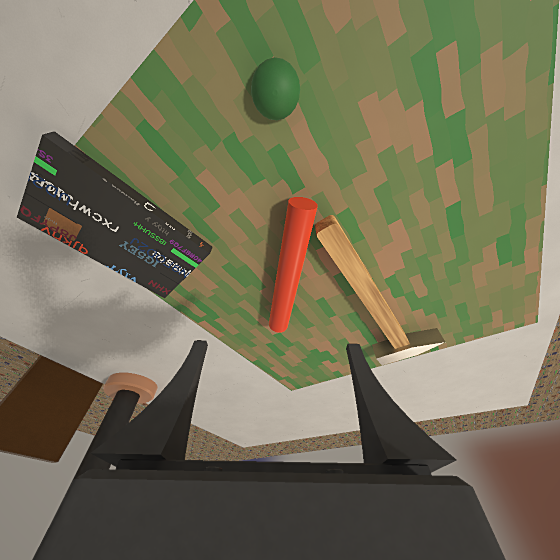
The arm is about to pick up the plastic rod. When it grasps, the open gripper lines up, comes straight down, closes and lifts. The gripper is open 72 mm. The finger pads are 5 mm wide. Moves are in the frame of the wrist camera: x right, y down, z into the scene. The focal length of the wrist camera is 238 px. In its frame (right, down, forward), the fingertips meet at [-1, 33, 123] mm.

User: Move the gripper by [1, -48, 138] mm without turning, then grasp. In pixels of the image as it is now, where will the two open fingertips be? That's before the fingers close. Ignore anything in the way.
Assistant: [247, 265] and [312, 267]

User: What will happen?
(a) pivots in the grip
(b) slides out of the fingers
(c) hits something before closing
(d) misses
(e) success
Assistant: e
